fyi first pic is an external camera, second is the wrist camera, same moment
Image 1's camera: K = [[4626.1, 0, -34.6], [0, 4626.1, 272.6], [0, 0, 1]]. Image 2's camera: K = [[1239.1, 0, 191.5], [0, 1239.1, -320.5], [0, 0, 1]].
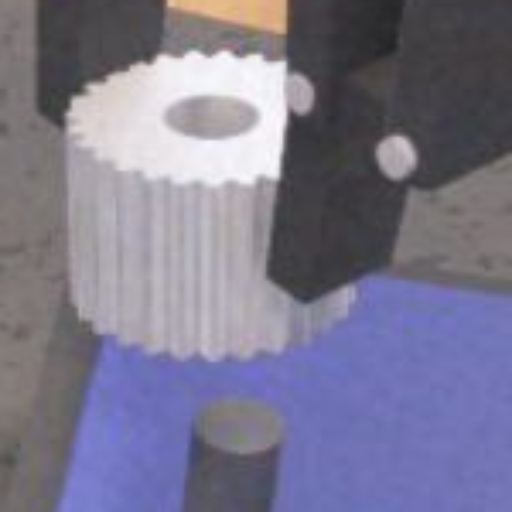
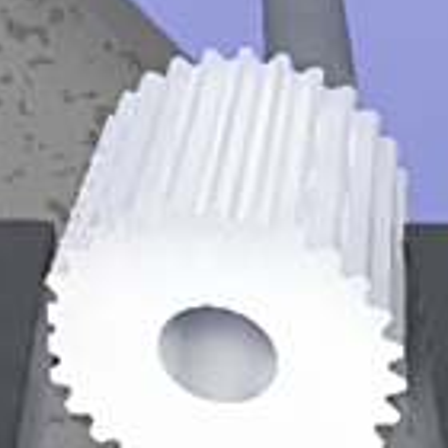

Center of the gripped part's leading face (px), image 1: (211, 289)
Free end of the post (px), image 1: (238, 424)
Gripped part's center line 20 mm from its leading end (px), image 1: (211, 140)
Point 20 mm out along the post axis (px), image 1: (255, 290)
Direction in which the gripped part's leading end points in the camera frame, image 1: [0.02, 0.87, 0.49]
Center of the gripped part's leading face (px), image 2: (250, 182)
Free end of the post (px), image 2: (312, 99)
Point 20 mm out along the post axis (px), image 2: (326, 221)
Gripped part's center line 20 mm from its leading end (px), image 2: (222, 328)
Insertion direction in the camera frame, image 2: [0.02, -0.32, 0.95]
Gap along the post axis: 15.1 mm
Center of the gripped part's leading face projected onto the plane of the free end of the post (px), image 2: (248, 94)
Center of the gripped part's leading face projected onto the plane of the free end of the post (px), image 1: (199, 389)

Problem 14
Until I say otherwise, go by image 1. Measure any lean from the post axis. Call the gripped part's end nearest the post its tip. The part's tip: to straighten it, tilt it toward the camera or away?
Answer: Away, by 7°.

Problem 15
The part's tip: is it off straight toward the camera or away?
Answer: Toward, by 7°.

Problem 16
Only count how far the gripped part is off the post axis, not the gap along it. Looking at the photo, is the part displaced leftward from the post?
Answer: Yes

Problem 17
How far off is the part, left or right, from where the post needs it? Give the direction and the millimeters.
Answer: 5.2 mm left

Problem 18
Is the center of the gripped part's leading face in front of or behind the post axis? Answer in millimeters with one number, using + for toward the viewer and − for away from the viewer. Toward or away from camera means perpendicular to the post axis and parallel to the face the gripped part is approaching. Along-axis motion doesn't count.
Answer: -5.9

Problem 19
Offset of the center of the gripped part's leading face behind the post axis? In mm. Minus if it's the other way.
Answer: +5.9

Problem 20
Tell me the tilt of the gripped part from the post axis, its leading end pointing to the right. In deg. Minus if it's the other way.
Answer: +6

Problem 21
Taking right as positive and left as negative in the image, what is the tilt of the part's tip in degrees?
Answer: 6°
